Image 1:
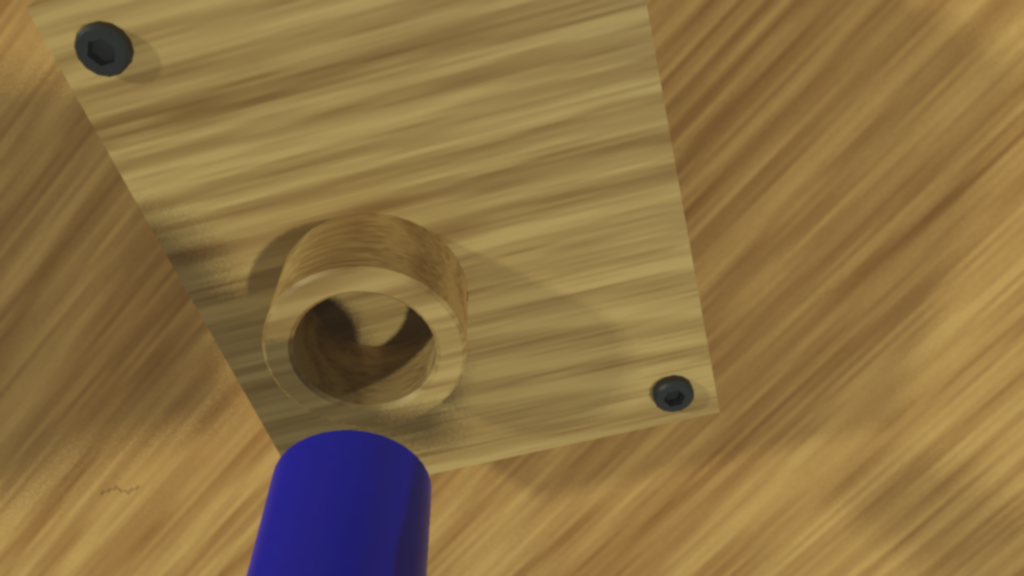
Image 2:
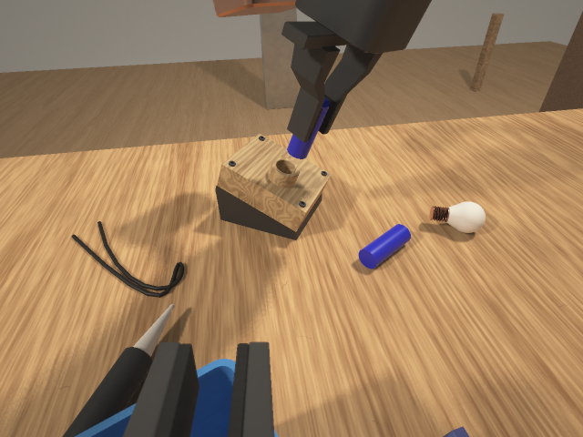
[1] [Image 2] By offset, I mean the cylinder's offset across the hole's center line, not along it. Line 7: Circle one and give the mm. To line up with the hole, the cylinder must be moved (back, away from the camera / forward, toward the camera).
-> Back, away from the camera, 1.5 mm
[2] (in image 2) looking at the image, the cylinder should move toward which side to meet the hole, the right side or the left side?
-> the left side
